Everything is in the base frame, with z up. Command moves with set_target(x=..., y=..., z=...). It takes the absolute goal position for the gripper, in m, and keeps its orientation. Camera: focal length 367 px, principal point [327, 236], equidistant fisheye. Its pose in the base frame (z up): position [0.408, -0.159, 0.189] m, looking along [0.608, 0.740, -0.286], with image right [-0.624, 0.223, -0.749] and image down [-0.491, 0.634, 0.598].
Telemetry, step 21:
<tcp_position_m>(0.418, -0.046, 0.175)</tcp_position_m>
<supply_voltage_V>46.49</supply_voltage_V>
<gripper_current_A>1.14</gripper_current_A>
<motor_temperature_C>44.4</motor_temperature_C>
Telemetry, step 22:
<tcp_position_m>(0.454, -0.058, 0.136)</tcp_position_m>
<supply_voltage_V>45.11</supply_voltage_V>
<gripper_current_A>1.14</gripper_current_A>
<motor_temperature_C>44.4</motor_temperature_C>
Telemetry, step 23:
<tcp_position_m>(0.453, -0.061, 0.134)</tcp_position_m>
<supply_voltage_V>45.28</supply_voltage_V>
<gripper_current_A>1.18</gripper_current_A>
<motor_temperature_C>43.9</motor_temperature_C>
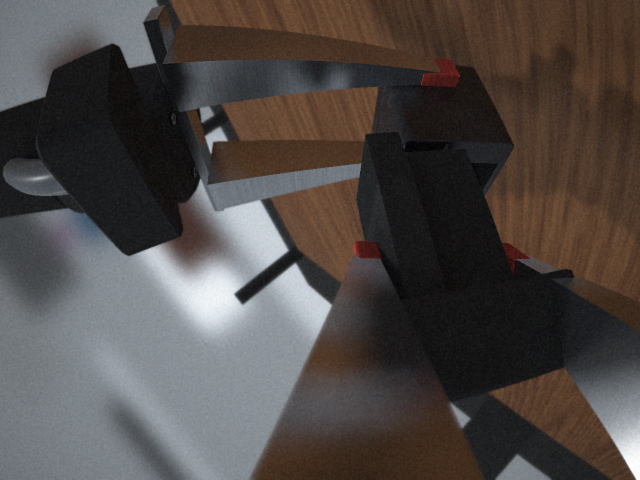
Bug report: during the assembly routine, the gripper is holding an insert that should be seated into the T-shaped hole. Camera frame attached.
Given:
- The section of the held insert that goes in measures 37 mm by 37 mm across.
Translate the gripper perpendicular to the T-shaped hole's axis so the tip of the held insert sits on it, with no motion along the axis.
set_target(x=0.446, y=-0.043, z=0.119)
